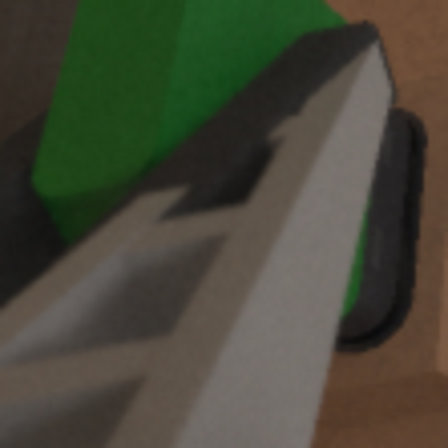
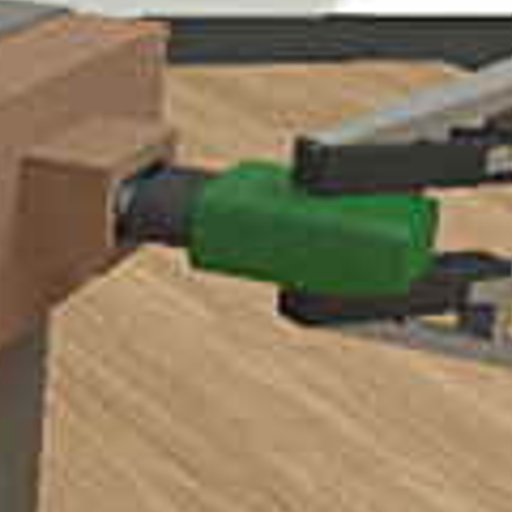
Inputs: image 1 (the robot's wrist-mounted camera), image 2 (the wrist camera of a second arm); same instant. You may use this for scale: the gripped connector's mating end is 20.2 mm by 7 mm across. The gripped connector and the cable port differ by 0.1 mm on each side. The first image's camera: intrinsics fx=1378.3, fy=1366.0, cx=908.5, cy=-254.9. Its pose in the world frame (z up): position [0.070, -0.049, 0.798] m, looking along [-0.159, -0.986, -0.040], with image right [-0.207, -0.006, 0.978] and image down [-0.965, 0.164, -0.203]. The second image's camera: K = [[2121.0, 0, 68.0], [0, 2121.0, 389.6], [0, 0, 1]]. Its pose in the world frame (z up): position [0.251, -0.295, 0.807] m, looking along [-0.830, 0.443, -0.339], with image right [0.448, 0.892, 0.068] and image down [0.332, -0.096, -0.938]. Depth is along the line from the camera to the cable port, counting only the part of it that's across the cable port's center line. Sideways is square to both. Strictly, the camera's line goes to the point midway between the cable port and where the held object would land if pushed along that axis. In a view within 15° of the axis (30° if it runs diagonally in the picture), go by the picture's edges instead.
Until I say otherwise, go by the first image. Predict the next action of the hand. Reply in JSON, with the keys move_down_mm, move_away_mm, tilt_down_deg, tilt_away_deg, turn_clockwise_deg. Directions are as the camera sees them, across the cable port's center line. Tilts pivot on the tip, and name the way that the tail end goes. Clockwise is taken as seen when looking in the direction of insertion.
{"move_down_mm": 0.0, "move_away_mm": 0.0, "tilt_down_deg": 0, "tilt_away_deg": 0, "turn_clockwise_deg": 0}
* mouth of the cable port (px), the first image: (373, 224)
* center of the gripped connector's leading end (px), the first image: (366, 220)
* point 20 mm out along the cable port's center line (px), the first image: (254, 141)
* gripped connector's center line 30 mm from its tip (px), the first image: (167, 83)
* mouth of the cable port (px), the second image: (141, 199)
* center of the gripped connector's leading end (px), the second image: (151, 200)
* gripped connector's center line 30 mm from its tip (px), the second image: (378, 239)
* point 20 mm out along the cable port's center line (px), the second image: (290, 223)
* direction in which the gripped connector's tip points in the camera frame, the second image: [-0.93, -0.19, 0.31]
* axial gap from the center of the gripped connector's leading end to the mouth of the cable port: 1.4 mm
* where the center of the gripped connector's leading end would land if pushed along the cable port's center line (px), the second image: (141, 199)
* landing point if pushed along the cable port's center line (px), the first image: (373, 225)
